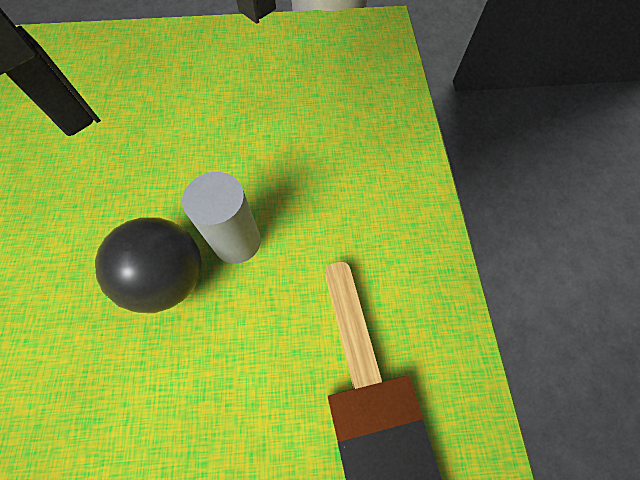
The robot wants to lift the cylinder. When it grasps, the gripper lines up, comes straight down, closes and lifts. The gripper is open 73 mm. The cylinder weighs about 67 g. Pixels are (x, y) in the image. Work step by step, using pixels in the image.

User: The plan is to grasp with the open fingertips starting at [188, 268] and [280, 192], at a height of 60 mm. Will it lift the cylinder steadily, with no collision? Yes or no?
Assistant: Way in: clear.
The fingers overlap it by 9 mm from their tips.
They only catch its edge, so the first finger pushes it aside.
Answer: No
